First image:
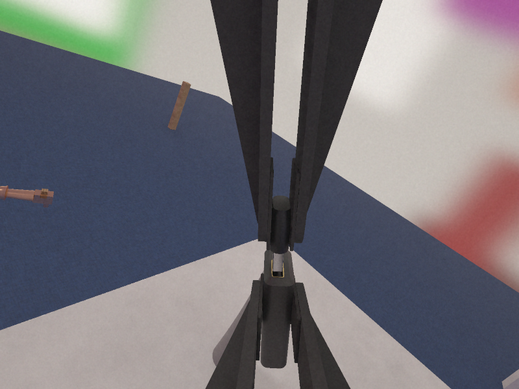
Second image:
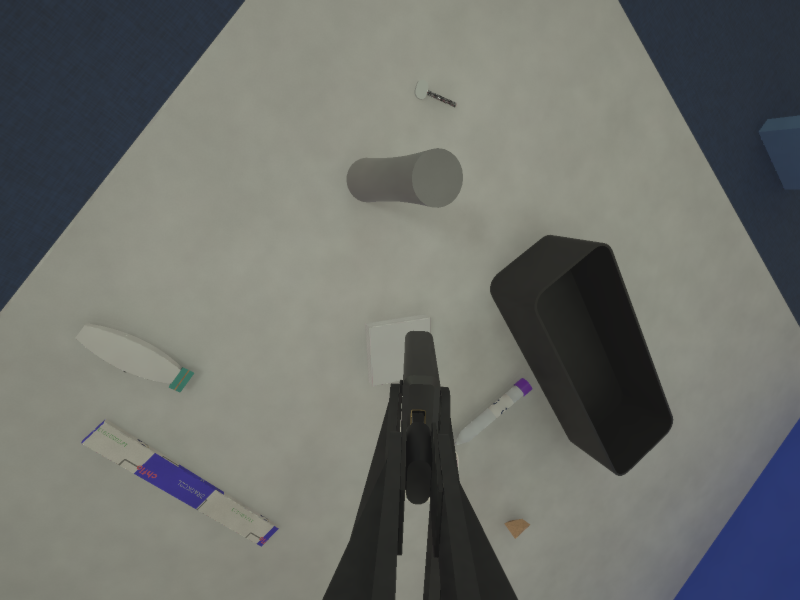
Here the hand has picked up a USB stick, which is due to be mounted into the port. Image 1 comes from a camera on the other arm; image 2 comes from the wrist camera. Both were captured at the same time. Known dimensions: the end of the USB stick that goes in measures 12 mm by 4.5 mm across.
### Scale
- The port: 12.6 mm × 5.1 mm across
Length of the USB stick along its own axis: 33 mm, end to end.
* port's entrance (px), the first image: [277, 268]
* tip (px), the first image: [277, 263]
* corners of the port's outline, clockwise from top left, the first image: [272, 260], [282, 260], [283, 276], [272, 276]
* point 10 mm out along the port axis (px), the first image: [278, 251]
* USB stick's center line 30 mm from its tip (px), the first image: [280, 209]
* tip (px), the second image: [417, 426]
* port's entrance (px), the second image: [417, 425]
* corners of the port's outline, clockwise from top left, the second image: [412, 410], [425, 410], [423, 439], [410, 439]
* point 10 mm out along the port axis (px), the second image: [418, 439]
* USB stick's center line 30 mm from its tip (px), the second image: [418, 476]
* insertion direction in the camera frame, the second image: [0.03, -0.23, 0.97]
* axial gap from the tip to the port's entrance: 0.0023 m
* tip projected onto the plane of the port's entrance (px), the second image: [417, 423]
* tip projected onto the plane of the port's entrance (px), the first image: [276, 267]

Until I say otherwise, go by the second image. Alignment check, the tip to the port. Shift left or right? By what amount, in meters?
right, 0.0003 m

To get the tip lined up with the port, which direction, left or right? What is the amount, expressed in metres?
right, 0.0003 m

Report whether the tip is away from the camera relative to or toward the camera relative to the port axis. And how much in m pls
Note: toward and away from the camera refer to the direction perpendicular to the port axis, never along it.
toward, 0.0005 m

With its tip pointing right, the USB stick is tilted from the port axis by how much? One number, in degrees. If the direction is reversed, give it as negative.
0

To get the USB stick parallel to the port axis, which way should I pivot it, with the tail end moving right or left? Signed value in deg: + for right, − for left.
0
